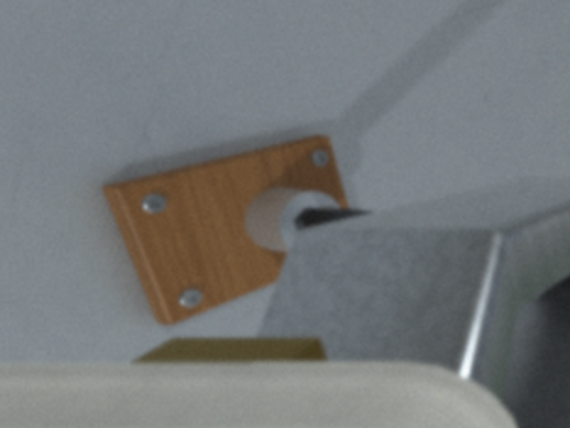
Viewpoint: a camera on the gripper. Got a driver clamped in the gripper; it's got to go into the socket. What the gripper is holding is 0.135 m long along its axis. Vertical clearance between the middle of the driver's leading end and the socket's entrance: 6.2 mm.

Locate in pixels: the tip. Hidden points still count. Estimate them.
[319, 221]
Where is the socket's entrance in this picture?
[312, 223]
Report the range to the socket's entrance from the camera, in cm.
24.8 cm
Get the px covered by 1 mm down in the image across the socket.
3.6
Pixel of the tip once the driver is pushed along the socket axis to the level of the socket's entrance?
[302, 219]
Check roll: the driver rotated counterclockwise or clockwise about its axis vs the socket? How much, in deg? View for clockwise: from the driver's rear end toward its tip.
Counterclockwise, 15.3 degrees
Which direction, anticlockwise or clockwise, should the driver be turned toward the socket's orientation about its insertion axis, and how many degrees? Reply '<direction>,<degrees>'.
clockwise,15.3
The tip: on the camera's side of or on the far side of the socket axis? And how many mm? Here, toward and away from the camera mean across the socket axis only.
Camera's side, 3 mm
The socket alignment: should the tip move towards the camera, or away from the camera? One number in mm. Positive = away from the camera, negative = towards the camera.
3
